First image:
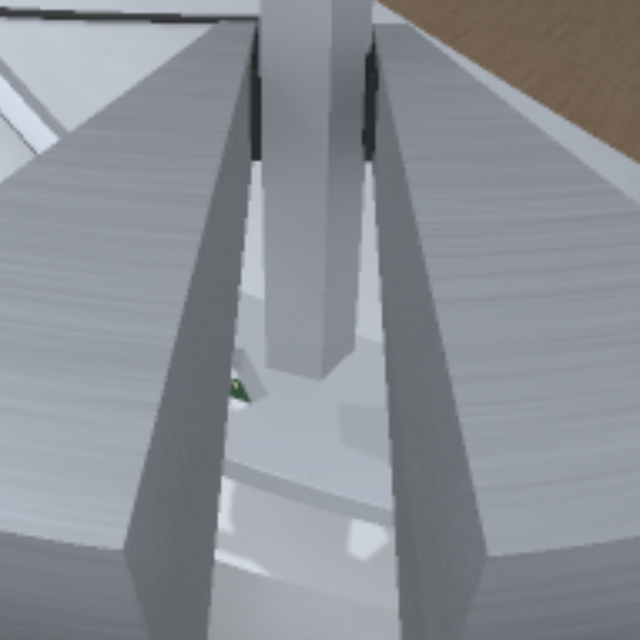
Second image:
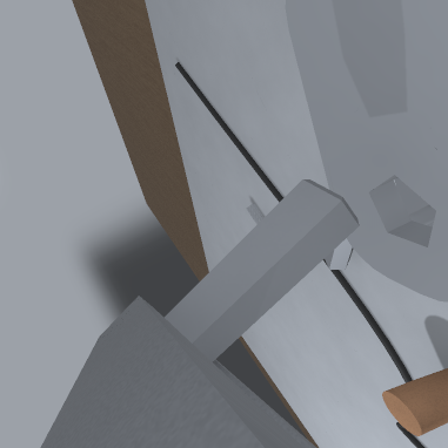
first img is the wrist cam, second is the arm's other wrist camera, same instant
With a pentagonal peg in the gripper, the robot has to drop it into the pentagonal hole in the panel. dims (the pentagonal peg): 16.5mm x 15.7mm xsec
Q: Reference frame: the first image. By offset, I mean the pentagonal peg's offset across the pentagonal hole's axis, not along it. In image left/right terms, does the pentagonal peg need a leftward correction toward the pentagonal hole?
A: Yes
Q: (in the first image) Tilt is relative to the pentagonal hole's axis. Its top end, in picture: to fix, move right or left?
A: right
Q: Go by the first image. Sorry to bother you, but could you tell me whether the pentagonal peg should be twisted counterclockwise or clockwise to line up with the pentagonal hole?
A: Clockwise
